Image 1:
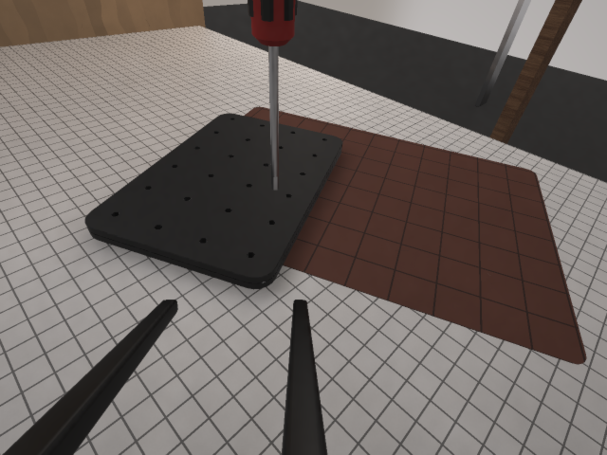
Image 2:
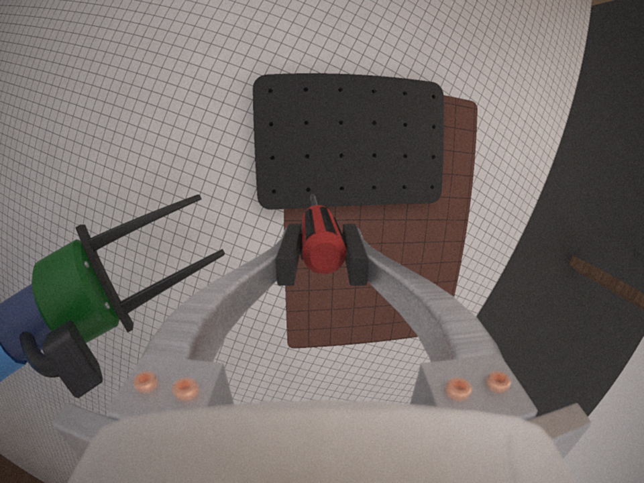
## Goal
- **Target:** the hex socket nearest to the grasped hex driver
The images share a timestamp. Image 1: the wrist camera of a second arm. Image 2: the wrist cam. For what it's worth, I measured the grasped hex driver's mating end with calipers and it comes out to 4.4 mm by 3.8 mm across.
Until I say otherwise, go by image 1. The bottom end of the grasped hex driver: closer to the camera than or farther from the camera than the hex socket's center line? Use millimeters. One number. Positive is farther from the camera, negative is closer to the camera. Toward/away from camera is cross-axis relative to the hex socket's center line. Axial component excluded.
0.5

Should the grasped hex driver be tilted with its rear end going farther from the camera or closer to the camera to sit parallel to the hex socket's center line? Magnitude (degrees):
4 degrees farther

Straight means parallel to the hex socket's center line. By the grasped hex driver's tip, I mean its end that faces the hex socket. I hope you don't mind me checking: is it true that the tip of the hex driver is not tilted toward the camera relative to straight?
Yes

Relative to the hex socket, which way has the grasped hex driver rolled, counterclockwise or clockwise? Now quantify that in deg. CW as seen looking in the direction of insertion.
Unclear from this view: probably between 18 degrees clockwise and 32 degrees counterclockwise. I'd look again from closer, or from another side.

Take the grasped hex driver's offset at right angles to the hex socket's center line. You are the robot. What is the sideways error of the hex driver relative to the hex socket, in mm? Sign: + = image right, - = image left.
+1.8 mm

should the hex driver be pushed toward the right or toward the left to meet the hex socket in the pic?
toward the left

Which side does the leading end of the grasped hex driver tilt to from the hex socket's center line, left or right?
right
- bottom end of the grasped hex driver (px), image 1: [275, 188]
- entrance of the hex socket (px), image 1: [271, 222]
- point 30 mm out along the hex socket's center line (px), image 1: [272, 183]
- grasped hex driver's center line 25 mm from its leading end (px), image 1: [274, 152]
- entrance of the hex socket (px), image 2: [308, 189]
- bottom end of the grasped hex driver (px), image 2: [312, 195]
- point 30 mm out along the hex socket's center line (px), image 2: [311, 195]
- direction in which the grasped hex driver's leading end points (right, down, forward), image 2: [-0.06, -0.31, 0.95]
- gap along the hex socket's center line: 26.4 mm
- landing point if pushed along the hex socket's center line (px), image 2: [309, 191]
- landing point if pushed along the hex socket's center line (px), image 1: [274, 221]
